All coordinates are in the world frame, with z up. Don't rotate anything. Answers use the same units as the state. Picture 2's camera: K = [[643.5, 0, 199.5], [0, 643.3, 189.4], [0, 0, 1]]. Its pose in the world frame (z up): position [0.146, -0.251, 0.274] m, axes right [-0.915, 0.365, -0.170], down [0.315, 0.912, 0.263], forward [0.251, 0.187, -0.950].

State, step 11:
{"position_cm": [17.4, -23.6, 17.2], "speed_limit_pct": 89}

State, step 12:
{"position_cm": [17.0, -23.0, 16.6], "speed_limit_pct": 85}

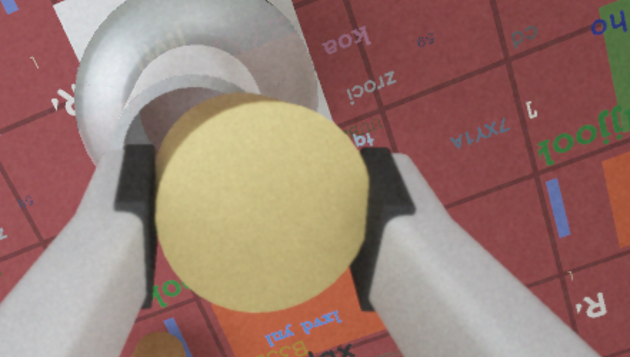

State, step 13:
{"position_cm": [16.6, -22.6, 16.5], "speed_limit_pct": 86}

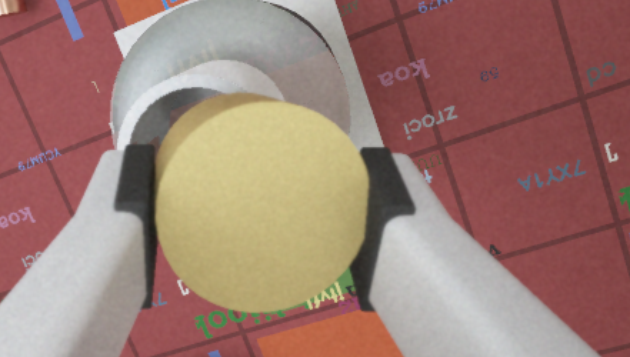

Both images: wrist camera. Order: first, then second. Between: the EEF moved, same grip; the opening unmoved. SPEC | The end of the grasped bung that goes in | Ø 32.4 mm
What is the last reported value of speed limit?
86%
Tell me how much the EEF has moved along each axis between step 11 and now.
[-0.8, 1.0, -0.7]
